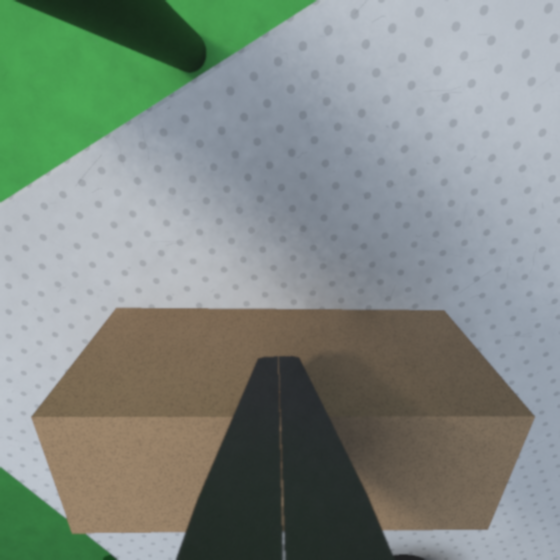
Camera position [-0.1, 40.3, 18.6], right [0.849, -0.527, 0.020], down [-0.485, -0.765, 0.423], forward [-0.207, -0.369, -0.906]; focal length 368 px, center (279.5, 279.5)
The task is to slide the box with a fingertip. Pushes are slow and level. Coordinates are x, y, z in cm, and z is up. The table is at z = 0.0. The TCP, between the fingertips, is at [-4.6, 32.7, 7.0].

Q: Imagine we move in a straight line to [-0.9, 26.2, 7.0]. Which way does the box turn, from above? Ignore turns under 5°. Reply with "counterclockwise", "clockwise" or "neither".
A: clockwise

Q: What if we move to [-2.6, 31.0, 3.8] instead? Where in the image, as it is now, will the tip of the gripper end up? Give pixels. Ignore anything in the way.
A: [332, 323]

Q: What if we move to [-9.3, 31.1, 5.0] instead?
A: [212, 398]
